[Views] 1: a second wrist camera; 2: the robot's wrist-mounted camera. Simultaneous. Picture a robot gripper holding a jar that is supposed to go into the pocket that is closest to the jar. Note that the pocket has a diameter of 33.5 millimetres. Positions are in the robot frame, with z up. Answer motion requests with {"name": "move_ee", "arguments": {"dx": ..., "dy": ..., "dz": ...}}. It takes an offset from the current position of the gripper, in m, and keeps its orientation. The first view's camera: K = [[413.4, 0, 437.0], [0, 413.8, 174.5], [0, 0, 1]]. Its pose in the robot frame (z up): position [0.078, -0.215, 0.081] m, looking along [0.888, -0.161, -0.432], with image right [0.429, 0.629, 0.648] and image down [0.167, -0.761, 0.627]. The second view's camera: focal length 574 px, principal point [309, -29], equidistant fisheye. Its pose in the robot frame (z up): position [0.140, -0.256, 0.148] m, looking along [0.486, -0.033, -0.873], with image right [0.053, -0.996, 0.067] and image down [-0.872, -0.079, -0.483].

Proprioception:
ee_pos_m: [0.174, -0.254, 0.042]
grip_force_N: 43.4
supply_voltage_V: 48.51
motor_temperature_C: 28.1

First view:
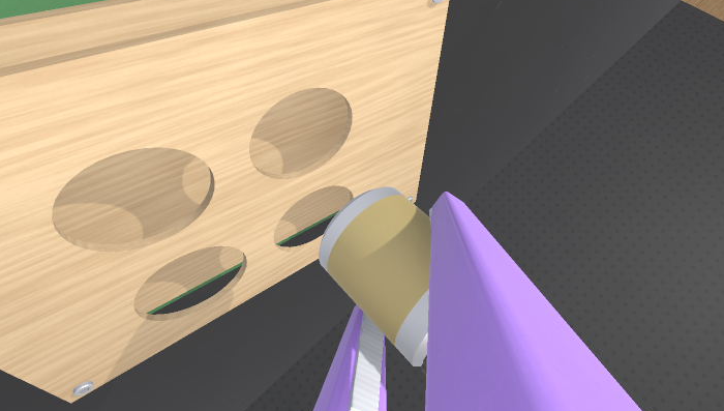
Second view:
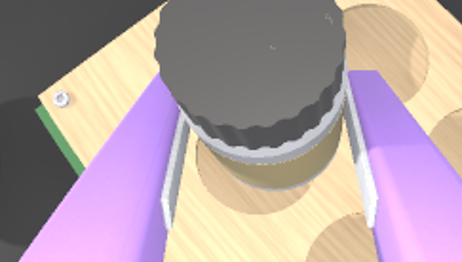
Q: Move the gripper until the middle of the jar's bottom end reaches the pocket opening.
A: {"name": "move_ee", "arguments": {"dx": 0.001, "dy": 0.005, "dz": -0.034}}
